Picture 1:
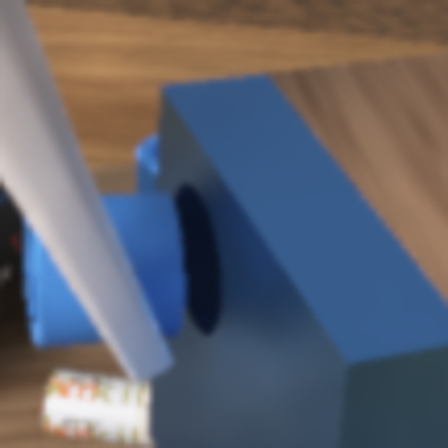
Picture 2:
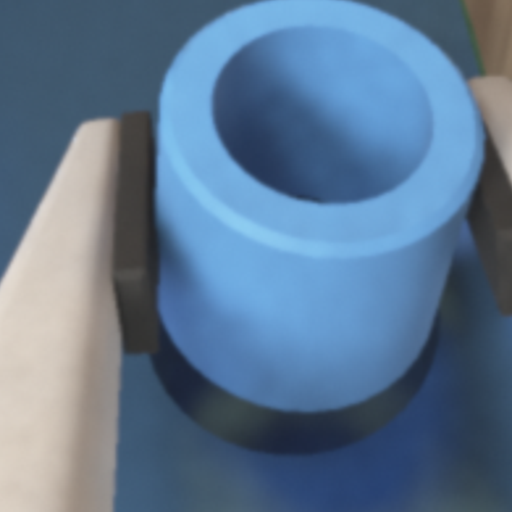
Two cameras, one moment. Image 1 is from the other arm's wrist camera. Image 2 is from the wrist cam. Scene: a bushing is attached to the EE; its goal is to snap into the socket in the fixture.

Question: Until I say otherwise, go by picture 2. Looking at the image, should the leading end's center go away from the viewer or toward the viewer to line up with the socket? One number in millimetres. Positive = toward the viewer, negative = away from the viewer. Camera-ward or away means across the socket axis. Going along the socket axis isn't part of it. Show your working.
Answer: Picture 2: leading end at (293, 276), socket at (289, 309)
Picture 1: leading end at (170, 264), socket at (195, 259)
Let g be the gap along the axis, d the offset away from picture 2's camera, and s the offset to the right in picture 2
s ≈ 0.6 mm
In picture 2 it looks 2.5 mm out along the axis: 0.5 g + 0.87 d = 2.5
In picture 1 it looks 4.1 mm out along the axis: 0.96 g + 0.18 d + 0.23 s = 4.1
Solving: g = 4.0 mm, d = 0.6 mm
Answer: 0.6

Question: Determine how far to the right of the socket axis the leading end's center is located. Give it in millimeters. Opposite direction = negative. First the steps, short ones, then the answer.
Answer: Leading end at (293, 276), socket at (289, 309)
Gap along the axis ≈ 4.0 mm
Pushed straight in, it lands at (296, 301)
Its miss has a component of 7.3 px to the right
Scale that way ≈ 12.08 px/mm
Offset = 7.3 / 12.08 = 0.6 mm
Answer: 0.6

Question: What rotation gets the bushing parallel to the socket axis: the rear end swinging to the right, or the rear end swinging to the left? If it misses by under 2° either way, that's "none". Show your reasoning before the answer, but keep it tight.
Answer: Leading end at (293, 276)
20 mm back along its center line: (319, 123)
If it were straight, that would be at (279, 125)
The difference has a component of 40.2 px to the right
At about 14.11 px/mm, that's 40.2 / 14.11 = 2.8 mm
Its rear end leans asin(2.8 / 20) = 8° that way, so its leading end points to the left
Answer: left
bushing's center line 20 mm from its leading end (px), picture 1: (42, 273)
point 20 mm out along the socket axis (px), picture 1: (72, 278)
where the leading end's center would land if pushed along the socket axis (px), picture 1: (194, 260)

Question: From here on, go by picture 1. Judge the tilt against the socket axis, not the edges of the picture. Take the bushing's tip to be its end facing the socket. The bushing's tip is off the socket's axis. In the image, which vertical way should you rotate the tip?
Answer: Up

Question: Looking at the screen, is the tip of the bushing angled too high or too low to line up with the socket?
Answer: Too low
